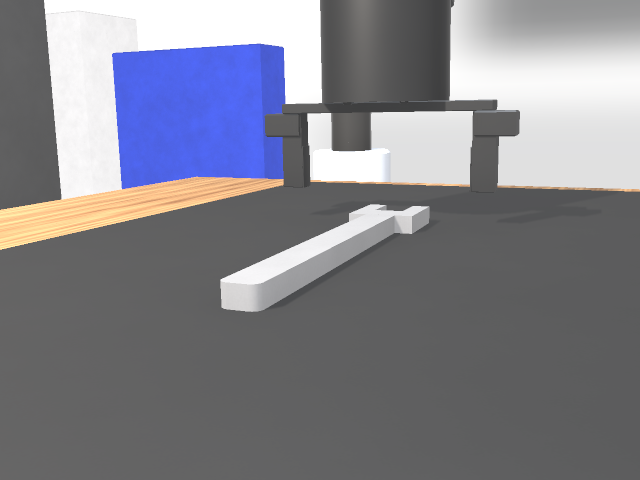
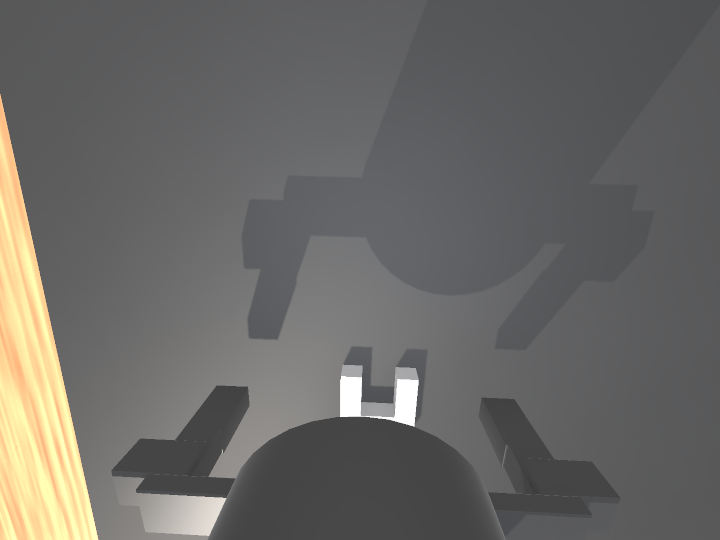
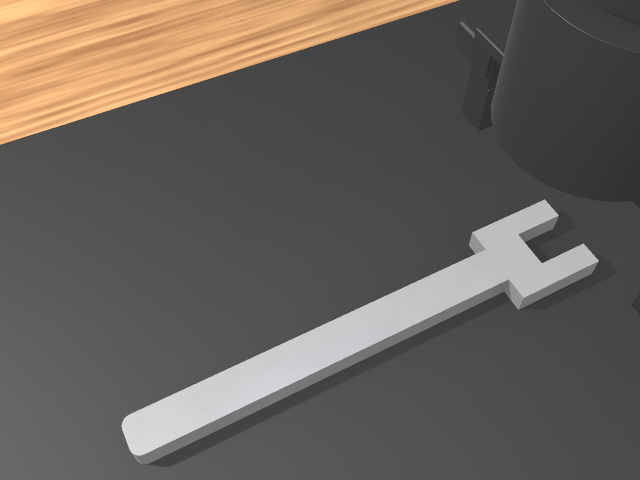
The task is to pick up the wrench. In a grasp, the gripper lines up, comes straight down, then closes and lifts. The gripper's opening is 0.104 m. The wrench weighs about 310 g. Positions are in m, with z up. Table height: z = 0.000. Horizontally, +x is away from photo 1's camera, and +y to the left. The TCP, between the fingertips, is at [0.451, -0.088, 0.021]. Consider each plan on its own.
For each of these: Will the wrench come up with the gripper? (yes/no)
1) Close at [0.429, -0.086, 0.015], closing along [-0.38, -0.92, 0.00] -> no
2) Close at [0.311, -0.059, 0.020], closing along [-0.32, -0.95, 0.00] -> no
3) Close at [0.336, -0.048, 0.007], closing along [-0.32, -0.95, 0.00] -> yes
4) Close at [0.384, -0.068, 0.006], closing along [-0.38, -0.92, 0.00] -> yes
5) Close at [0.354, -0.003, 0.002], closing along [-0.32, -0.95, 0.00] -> no
